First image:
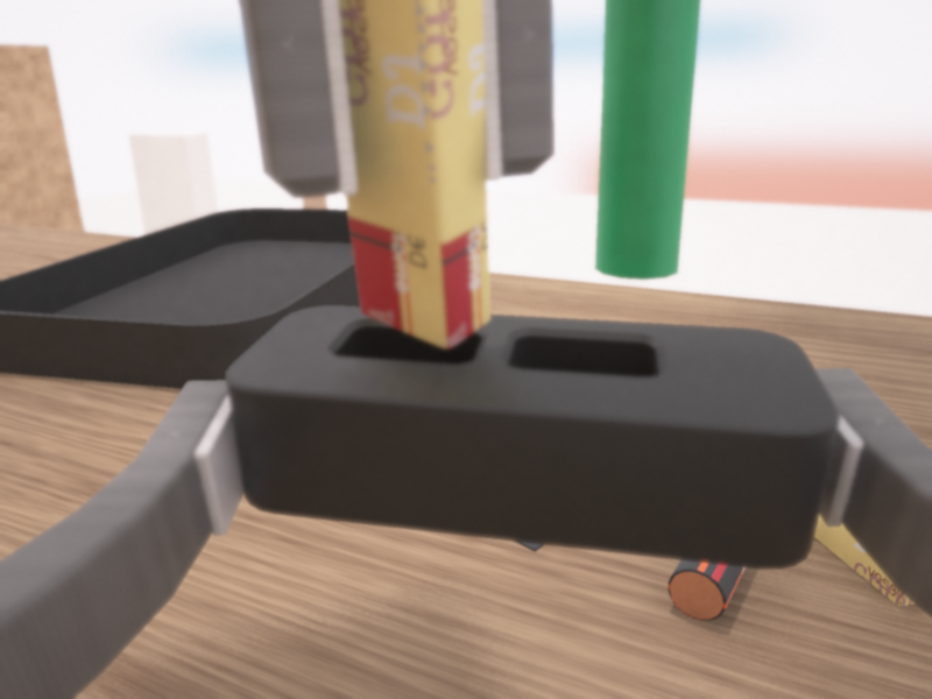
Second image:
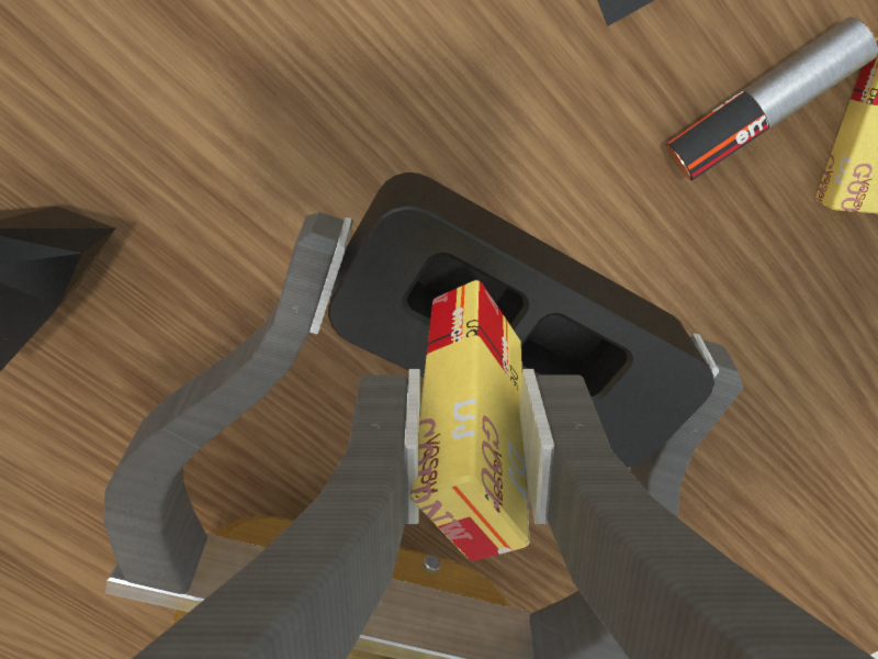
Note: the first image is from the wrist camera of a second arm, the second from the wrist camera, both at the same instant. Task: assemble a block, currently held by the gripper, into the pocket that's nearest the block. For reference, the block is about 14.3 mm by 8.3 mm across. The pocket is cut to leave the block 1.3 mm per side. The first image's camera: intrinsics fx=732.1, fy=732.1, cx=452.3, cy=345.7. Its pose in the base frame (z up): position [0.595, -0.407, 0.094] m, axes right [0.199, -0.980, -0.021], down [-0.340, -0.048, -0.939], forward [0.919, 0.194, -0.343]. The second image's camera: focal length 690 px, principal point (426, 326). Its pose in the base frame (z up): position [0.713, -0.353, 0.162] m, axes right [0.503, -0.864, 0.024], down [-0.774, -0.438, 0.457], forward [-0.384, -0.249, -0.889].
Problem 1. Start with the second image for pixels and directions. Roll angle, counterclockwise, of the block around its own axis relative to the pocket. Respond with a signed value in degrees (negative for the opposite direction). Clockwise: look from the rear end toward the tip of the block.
-28.5
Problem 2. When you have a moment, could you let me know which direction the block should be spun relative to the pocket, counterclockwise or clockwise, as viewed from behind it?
Counterclockwise
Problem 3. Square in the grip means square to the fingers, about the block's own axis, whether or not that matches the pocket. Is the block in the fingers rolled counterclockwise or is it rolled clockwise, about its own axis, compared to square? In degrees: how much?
31.3° counterclockwise
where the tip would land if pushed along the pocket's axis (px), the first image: (425, 341)
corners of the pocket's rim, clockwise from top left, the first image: (357, 319), (485, 326), (470, 362), (328, 353)
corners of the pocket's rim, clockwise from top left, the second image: (437, 252), (529, 301), (491, 352), (401, 307)
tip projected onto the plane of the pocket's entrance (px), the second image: (476, 311)
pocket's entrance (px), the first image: (409, 339)
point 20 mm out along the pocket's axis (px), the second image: (474, 377)
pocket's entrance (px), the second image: (465, 304)
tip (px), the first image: (425, 317)
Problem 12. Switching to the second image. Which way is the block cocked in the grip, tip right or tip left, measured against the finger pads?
right
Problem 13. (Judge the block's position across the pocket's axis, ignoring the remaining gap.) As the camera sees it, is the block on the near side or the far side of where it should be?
the far side
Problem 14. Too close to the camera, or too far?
Too far.
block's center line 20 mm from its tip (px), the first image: (411, 154)
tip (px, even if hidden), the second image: (477, 320)
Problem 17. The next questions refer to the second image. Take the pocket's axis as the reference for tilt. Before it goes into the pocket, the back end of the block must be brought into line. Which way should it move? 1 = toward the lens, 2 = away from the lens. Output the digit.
1
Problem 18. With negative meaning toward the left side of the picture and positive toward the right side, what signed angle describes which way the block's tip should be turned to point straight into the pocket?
-5.9°
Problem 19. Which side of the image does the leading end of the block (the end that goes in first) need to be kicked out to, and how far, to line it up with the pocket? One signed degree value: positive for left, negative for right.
5.9°
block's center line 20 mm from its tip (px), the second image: (474, 415)
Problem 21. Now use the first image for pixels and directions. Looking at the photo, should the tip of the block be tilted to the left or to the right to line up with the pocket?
To the left.
